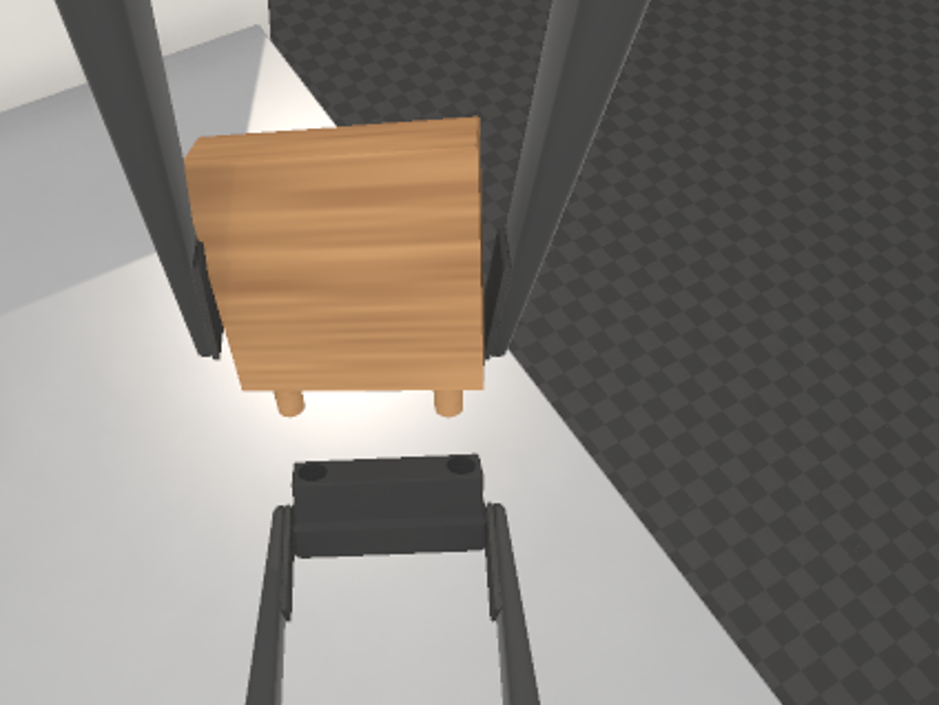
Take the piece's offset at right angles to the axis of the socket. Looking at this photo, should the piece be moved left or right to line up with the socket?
It should be moved right.
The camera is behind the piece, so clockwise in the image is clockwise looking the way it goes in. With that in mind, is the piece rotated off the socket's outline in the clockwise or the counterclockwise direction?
It's rotated off in the clockwise direction.
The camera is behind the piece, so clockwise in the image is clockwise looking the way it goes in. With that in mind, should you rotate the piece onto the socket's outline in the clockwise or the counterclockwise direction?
Rotate it in the counterclockwise direction.
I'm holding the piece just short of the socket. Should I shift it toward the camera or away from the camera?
I should shift it away from the camera.
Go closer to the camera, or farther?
Farther.
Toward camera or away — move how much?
3 mm away from the camera.
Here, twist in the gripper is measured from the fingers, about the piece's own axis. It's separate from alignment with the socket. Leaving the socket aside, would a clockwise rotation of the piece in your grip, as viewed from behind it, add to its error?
Yes
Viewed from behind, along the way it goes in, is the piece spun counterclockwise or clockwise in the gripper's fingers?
clockwise
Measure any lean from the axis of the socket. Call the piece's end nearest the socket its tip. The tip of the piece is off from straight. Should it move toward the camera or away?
toward
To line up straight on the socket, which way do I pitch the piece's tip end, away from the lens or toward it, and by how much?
Toward the lens, 9°
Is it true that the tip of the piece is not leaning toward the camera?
Yes
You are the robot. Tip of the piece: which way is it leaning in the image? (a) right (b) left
a
